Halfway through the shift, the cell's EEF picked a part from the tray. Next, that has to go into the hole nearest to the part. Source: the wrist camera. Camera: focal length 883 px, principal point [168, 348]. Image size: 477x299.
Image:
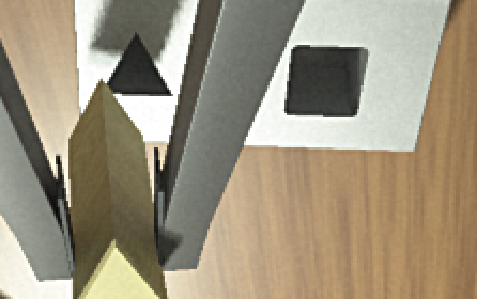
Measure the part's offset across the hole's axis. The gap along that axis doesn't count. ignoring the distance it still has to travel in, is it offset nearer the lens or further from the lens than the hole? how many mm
further from the lens, 6.3 mm
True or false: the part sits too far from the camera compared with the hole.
True
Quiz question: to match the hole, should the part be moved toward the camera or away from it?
Toward it
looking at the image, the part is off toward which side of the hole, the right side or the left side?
the left side
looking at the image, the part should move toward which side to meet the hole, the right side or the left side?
the right side
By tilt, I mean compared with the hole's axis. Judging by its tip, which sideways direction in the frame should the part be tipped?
Right
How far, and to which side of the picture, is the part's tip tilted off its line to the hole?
8° to the left
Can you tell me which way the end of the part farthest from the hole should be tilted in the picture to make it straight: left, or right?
Left
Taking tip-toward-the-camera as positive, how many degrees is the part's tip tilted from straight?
-2 degrees
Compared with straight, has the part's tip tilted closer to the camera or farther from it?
Farther from the camera.
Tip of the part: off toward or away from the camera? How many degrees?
Away, 2°
